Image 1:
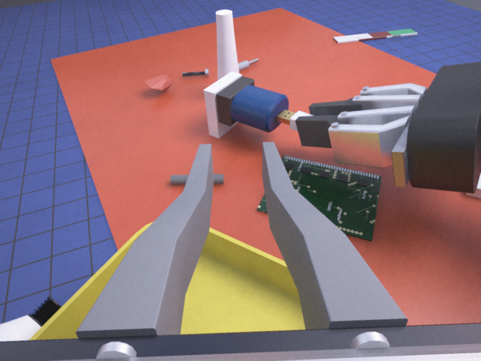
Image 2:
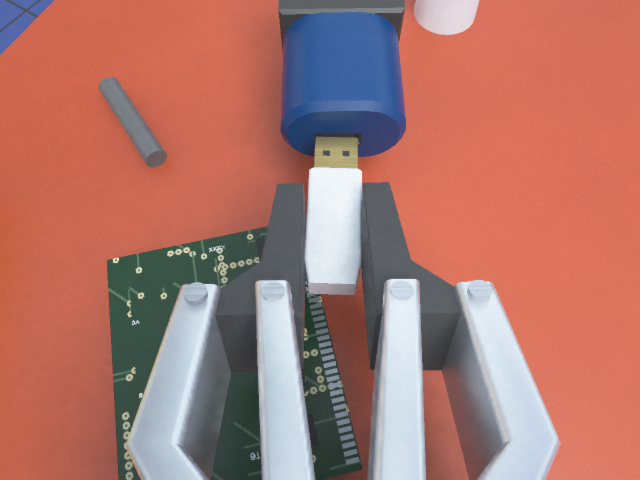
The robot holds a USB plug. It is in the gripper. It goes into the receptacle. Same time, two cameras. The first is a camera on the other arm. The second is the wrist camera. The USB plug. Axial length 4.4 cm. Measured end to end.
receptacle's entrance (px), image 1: (278, 117)
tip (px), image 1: (280, 115)
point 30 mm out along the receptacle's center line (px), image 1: (312, 128)
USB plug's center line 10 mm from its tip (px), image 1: (291, 118)
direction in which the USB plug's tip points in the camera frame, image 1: [-0.79, -0.38, 0.47]
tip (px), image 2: (336, 141)
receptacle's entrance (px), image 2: (338, 139)
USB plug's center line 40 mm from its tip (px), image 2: (332, 272)
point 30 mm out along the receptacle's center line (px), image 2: (340, 232)
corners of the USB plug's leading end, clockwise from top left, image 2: (315, 135), (358, 137), (357, 146), (315, 145)
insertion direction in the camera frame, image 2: [-0.01, -0.91, 0.42]
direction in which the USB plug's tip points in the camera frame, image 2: [0.04, -0.90, 0.43]
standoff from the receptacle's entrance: 2.9 mm
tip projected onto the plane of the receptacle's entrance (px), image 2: (336, 133)
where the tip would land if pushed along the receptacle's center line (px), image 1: (277, 114)
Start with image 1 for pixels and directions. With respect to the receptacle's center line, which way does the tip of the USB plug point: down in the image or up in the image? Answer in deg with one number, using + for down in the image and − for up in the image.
-1
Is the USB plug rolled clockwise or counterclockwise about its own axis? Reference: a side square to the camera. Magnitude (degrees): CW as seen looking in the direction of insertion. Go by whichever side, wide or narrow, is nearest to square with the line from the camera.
Hard to tell from this view: probably between 22° counterclockwise and 53° counterclockwise. I'd look again from closer, or from another side.
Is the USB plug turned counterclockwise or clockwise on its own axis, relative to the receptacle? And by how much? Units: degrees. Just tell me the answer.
0°
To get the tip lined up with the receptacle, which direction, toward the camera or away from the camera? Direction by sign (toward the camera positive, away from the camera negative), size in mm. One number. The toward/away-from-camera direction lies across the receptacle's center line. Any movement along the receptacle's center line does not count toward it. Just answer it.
-2.3
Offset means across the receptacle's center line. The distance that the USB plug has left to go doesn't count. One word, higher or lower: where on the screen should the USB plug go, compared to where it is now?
lower
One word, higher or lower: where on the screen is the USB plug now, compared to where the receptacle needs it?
higher
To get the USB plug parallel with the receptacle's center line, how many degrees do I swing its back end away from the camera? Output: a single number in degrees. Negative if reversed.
3
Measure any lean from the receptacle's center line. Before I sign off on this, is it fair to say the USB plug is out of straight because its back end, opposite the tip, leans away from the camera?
No
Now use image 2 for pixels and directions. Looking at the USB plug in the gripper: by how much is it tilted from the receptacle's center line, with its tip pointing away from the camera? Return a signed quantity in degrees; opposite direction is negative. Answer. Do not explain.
1
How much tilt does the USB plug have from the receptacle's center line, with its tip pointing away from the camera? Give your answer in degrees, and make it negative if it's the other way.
1
